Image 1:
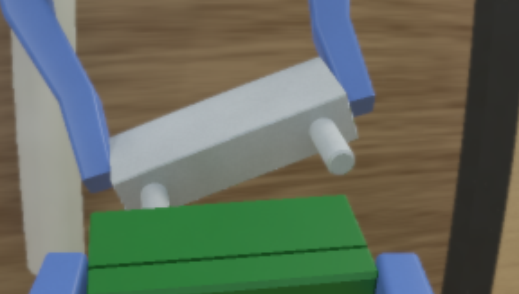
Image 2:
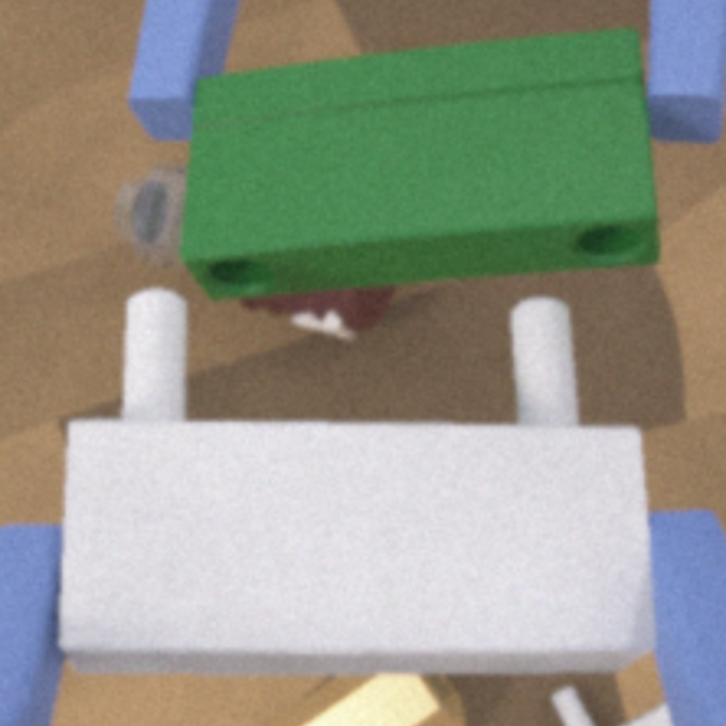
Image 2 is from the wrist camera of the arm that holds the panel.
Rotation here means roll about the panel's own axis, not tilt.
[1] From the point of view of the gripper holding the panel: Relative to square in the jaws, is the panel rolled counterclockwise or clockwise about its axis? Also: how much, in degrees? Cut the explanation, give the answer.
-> clockwise, 6 degrees
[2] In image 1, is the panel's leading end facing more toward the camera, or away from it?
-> toward
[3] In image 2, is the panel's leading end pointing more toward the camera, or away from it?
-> away
